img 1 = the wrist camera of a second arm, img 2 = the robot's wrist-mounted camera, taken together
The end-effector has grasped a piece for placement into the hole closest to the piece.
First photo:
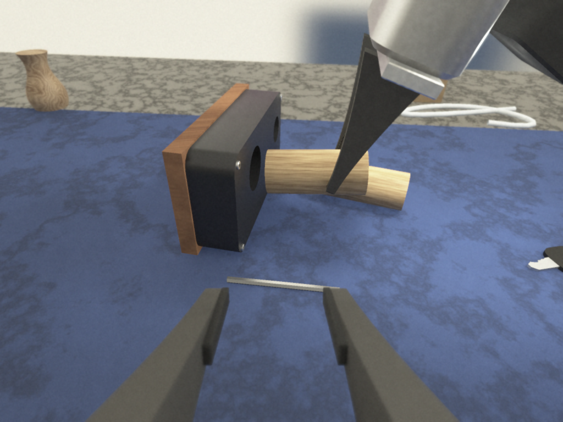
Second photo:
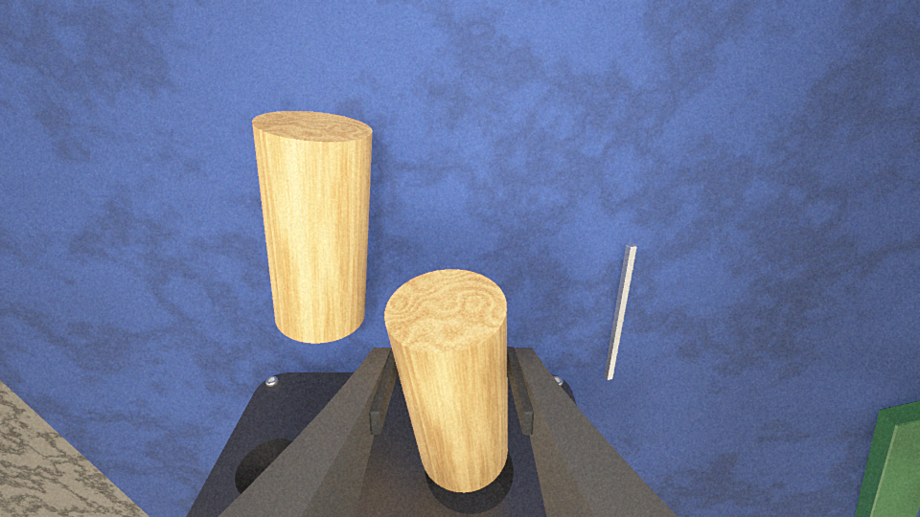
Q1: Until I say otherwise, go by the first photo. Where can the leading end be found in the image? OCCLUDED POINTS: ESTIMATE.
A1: [268, 171]
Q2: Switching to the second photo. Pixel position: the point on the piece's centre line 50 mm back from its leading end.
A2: [450, 347]
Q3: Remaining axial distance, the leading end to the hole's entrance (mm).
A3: 8.6 mm
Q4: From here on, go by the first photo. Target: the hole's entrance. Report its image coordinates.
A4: [255, 168]
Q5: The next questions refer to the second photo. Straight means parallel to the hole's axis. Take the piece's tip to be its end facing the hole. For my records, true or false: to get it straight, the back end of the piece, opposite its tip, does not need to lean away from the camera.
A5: False
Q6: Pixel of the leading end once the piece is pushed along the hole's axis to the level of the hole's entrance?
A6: [463, 460]
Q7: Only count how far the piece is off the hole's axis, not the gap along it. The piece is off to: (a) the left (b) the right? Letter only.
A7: a
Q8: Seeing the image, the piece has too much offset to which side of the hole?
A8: The left
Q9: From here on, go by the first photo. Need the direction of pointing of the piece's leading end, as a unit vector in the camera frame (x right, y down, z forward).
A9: [-0.99, -0.02, 0.12]
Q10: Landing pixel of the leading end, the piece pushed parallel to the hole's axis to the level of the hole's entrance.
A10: [256, 170]
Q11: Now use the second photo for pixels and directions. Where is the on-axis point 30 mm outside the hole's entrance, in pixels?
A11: [470, 411]
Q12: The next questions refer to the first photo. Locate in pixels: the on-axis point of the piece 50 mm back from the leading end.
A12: [342, 172]
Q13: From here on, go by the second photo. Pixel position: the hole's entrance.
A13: [469, 466]
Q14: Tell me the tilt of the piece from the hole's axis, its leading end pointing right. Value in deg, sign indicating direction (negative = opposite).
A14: 4
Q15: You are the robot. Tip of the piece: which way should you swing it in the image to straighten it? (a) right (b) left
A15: b
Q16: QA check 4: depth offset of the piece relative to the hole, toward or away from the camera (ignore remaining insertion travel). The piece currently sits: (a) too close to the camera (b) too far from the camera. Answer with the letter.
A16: b
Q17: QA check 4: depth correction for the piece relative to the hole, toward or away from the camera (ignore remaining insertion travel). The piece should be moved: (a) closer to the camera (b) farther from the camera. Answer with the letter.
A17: a
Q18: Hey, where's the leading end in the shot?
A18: [463, 445]
